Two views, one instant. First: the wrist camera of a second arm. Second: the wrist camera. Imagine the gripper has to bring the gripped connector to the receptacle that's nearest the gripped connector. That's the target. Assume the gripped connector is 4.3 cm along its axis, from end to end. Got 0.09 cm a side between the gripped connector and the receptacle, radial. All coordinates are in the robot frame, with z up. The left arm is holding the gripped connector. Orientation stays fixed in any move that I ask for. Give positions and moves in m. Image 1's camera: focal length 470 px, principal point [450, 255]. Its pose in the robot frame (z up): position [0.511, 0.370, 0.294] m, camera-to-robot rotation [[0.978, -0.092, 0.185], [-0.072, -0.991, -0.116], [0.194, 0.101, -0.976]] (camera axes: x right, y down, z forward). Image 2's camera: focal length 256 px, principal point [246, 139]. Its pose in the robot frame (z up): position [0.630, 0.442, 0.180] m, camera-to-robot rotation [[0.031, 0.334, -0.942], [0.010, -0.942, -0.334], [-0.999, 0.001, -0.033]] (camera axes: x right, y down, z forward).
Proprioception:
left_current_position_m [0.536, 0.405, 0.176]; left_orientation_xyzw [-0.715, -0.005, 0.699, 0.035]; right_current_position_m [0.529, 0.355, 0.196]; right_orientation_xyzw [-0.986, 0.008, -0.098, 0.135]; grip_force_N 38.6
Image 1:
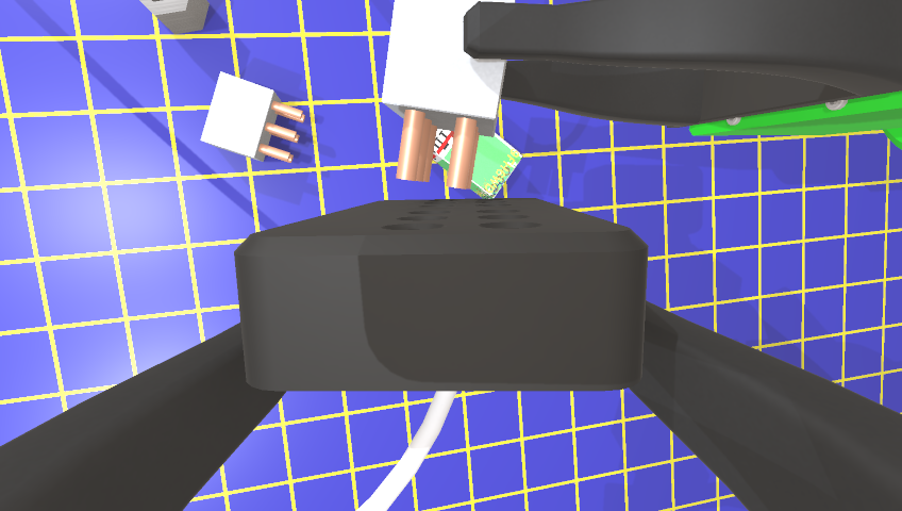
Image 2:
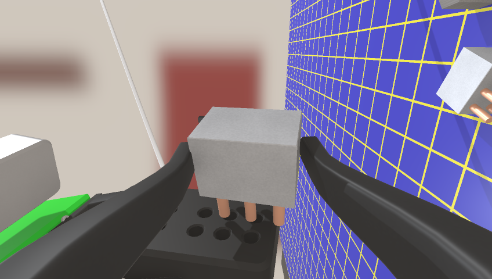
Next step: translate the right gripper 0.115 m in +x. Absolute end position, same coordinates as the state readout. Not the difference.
[0.644, 0.355, 0.196]
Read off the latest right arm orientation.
[-0.986, 0.008, -0.098, 0.135]
